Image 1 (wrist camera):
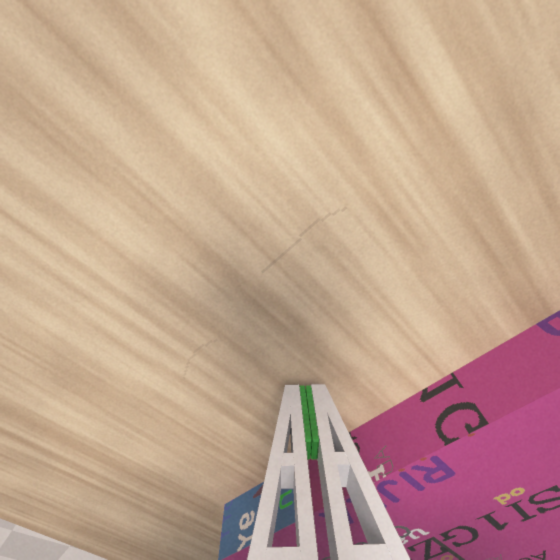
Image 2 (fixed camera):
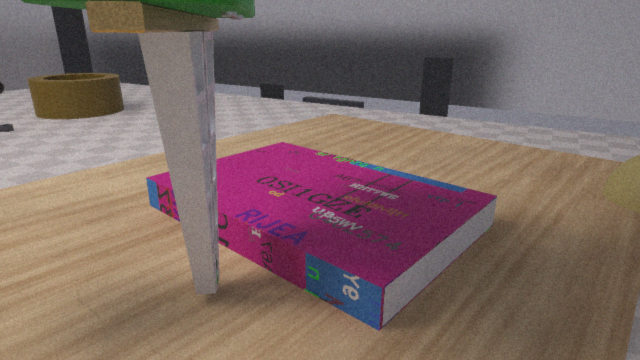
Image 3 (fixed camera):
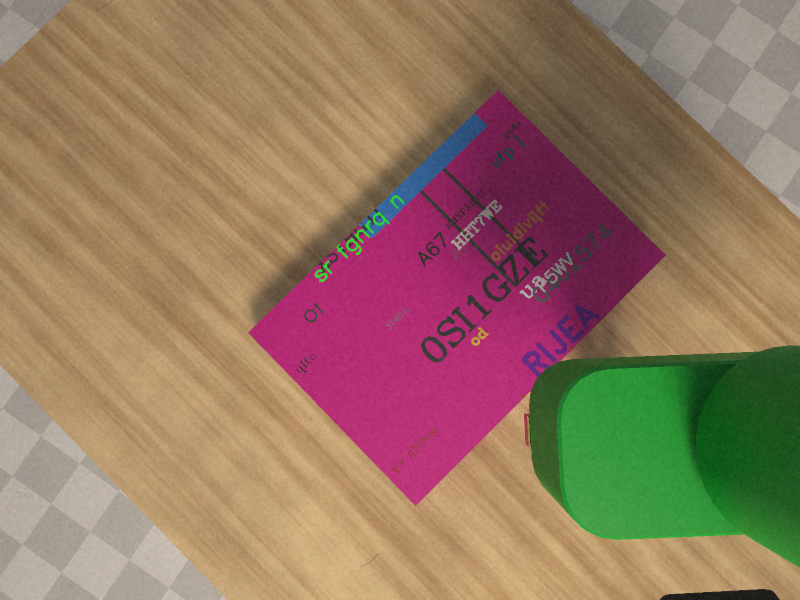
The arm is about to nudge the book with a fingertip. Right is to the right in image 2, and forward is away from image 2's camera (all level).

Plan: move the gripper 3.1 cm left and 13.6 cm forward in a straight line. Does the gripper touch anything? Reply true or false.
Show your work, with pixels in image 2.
Path of the gripper's tip: (208, 285) to (213, 179)
Height above the table: 0.5 cm to 0.5 cm
After 3.6 cm, a finger hits the book at (218, 211).
Answer: true
